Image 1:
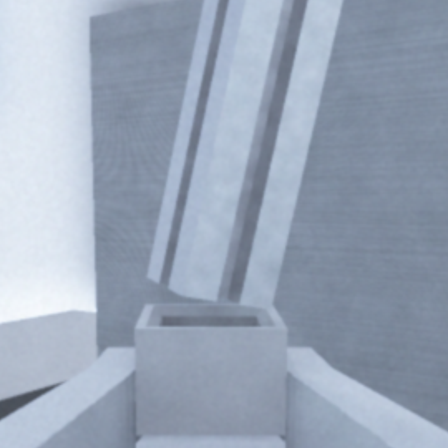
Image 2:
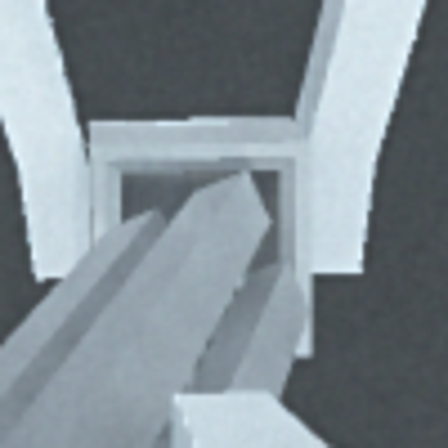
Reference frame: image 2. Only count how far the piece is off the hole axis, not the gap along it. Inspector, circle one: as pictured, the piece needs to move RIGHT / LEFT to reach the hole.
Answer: Left
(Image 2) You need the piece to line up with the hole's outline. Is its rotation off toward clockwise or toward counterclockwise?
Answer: It's off toward counterclockwise.
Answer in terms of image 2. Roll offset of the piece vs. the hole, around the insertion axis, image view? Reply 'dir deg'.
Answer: ccw 24
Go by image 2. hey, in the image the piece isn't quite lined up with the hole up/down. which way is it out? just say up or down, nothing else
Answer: down
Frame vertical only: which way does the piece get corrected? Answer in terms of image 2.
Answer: Toward the top
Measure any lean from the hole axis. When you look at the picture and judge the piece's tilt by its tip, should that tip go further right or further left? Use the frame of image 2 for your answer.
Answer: The tip should go further left.
